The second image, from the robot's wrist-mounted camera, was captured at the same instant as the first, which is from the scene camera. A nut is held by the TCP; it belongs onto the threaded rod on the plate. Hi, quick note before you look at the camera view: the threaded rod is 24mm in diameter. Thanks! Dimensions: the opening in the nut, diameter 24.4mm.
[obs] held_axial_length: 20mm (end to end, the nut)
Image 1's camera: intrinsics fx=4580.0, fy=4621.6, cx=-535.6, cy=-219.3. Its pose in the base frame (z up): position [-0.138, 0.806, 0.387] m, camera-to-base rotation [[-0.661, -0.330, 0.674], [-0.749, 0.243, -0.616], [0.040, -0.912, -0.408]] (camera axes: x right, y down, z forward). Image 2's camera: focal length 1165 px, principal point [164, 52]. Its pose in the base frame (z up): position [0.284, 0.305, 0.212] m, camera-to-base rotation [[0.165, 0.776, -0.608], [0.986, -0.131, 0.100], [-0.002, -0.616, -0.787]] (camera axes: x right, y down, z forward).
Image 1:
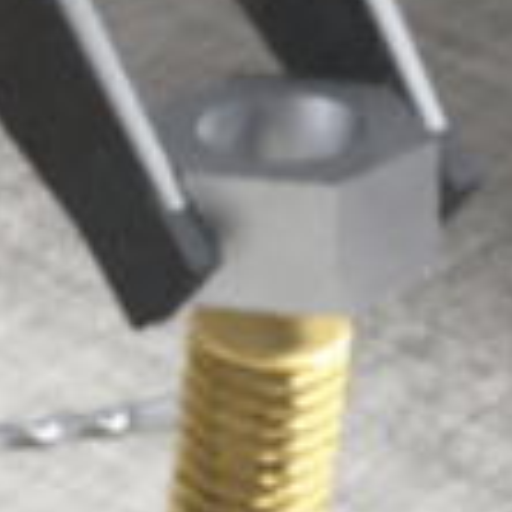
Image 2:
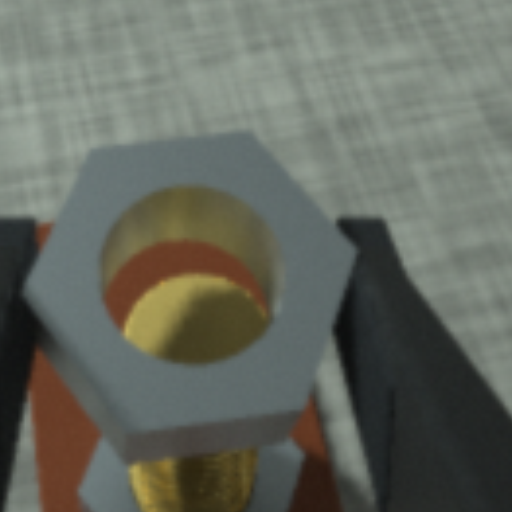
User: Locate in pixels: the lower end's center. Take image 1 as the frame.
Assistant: [284, 257]
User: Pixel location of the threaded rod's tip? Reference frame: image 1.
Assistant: [269, 320]
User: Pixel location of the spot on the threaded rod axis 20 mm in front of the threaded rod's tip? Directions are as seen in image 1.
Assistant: [284, 199]
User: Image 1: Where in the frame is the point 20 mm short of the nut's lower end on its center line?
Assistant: [283, 129]
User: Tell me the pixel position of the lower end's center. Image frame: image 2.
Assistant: [184, 318]
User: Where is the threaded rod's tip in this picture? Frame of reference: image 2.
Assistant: [198, 341]
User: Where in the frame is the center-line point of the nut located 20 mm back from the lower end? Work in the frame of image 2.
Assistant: [191, 272]
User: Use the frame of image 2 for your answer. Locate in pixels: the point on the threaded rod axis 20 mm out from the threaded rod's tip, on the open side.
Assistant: [201, 280]
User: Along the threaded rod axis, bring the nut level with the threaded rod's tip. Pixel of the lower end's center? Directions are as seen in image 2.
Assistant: [183, 346]
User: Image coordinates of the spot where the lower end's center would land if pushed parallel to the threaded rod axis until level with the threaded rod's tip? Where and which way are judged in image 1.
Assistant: [277, 313]
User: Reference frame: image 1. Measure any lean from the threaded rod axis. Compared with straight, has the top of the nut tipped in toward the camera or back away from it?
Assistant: It has tipped 4 degrees back away from the camera.
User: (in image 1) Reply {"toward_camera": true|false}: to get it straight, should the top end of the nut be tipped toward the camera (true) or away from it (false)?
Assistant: {"toward_camera": true}
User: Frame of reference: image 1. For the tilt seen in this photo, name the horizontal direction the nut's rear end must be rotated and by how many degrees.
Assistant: Right, 7°
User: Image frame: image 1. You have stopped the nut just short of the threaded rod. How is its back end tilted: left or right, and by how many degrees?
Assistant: Left, 7°
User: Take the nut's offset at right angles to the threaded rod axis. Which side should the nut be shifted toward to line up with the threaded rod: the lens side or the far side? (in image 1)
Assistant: the lens side
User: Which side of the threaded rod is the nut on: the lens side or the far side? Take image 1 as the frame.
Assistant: the far side
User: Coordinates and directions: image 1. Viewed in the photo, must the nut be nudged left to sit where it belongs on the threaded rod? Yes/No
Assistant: Yes
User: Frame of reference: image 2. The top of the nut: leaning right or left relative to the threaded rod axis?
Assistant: right
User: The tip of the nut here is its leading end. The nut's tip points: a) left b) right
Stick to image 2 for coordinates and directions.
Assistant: a
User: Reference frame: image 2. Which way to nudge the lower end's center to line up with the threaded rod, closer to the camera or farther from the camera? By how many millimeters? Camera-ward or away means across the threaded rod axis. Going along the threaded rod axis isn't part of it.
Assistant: farther, 0.9 mm
